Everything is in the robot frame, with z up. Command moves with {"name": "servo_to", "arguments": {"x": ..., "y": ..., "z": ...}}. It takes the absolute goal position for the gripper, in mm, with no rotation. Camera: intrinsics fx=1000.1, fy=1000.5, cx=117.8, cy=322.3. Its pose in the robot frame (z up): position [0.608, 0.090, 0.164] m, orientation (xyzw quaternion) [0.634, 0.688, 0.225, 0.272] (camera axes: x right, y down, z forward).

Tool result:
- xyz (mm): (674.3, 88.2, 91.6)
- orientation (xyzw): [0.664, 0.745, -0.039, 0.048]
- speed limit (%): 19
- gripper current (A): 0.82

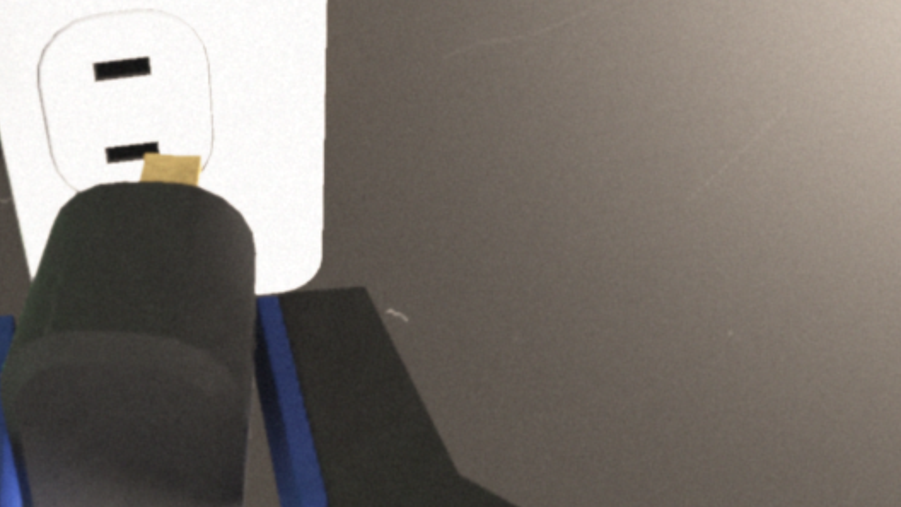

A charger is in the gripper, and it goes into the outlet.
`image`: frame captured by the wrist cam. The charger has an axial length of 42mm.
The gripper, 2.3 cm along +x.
{"name": "servo_to", "arguments": {"x": 697.3, "y": 88.2, "z": 91.6}}

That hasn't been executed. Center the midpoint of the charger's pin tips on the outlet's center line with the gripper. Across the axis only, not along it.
{"name": "servo_to", "arguments": {"x": 676.1, "y": 83.8, "z": 92.2}}
